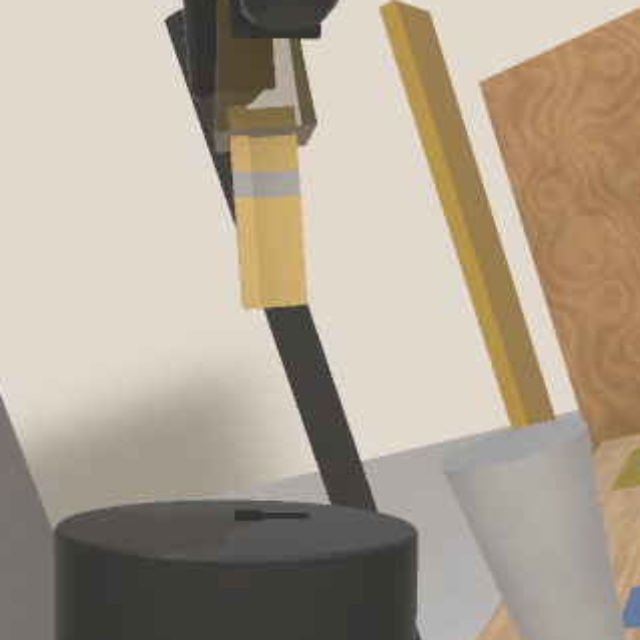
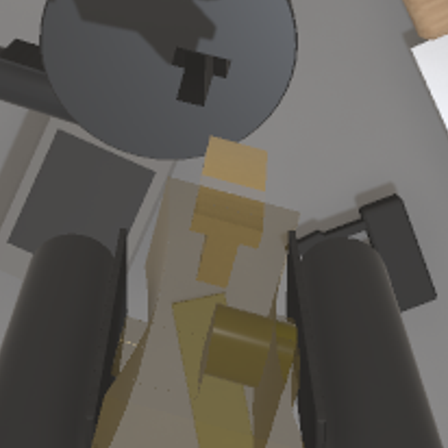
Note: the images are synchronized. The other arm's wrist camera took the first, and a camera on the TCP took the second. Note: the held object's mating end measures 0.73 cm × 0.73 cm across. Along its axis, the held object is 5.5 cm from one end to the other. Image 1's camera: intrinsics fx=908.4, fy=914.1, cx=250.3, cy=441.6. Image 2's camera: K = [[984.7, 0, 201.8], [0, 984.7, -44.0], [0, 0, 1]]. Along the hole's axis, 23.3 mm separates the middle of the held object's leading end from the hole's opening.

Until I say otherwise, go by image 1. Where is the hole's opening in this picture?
[272, 515]

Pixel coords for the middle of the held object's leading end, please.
[274, 306]

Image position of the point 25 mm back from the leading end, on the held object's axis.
[258, 76]

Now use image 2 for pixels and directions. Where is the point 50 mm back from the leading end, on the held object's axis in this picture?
[193, 441]

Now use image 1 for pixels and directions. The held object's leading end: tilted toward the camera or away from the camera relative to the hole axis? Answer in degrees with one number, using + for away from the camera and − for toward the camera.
6

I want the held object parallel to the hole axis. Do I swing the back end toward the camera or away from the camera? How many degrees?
away, 6°

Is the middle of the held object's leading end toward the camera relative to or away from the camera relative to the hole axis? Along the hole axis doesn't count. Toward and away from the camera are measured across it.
away

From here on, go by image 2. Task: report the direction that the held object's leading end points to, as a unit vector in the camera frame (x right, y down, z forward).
[0.09, -0.20, 0.98]

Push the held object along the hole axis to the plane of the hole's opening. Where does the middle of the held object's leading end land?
[229, 87]

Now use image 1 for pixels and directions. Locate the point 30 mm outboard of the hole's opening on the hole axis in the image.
[275, 240]

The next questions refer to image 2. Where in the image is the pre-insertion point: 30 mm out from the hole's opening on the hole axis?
[192, 187]

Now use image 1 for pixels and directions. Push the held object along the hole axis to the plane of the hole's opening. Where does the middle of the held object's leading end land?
[272, 509]

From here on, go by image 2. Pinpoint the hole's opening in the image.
[196, 78]

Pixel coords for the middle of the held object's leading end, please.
[231, 168]

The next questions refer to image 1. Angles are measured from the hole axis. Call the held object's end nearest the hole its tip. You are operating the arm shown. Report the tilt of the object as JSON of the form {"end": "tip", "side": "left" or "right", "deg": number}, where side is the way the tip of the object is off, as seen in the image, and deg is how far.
{"end": "tip", "side": "right", "deg": 5}

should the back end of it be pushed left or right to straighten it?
right

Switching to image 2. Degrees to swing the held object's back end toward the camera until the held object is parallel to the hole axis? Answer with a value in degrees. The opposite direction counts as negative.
-6
